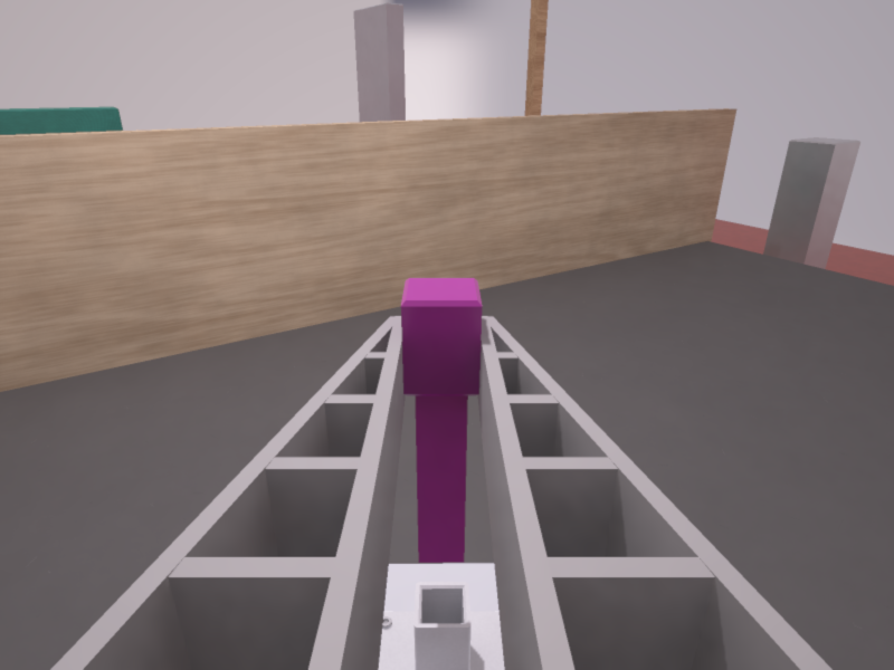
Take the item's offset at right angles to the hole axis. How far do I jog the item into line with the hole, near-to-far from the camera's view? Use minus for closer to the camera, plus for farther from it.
+4.5 mm

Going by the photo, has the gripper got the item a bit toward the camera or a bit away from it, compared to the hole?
A bit toward the camera, 4.5 mm.
